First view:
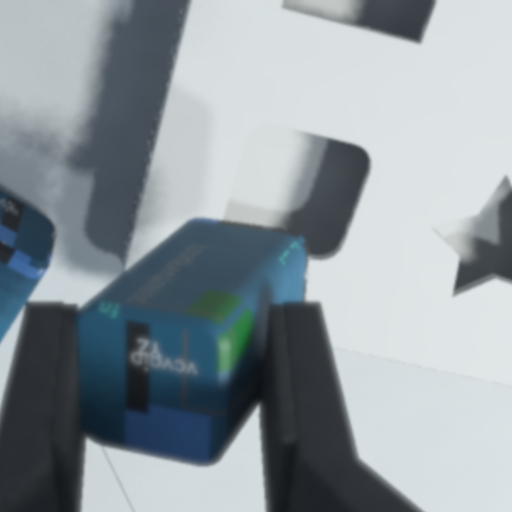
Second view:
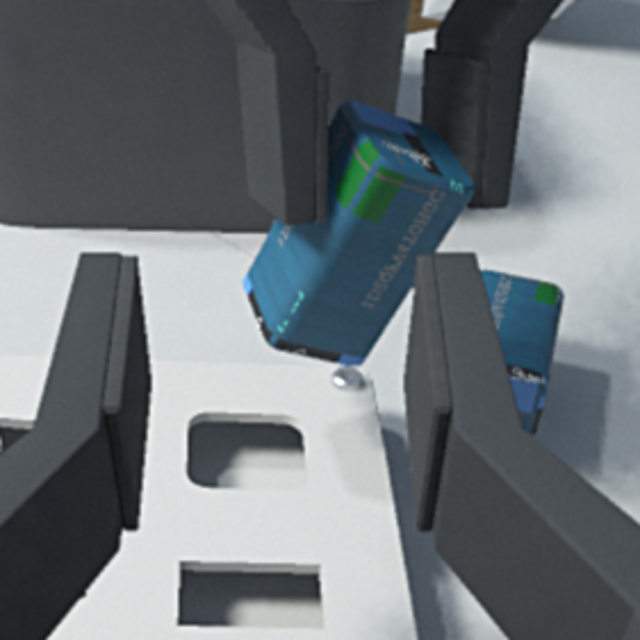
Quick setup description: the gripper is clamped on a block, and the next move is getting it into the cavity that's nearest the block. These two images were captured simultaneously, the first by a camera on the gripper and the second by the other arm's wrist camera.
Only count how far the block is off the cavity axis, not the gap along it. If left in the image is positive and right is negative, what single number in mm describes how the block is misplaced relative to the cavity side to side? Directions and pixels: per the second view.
-8 mm
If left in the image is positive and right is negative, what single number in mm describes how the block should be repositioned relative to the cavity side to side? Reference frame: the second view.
+8 mm
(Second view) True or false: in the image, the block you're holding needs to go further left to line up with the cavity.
True
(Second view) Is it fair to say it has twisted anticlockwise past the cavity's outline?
Yes
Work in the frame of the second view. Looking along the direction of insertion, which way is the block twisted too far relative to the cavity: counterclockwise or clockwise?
counterclockwise
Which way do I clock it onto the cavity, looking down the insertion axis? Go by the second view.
Clockwise
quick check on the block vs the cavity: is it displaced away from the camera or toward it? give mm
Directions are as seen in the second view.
away from the camera, 9 mm
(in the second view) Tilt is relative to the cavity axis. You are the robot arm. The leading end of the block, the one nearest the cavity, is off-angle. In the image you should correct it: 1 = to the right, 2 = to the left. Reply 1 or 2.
1
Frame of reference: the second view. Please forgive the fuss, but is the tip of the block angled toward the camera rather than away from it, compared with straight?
Yes
